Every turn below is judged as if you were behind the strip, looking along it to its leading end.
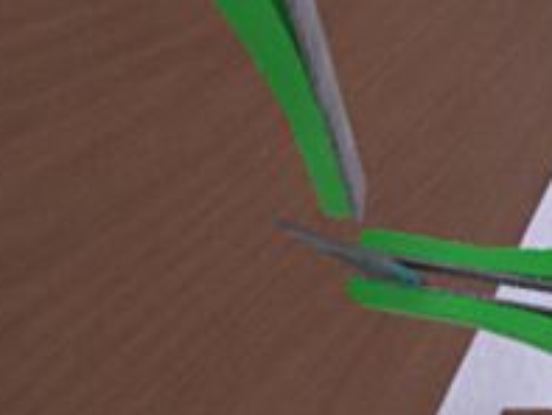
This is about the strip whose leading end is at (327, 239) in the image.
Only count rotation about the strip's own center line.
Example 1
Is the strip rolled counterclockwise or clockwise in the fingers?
Counterclockwise
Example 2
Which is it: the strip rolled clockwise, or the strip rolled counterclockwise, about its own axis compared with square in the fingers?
Counterclockwise
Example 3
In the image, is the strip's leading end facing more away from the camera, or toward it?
Toward
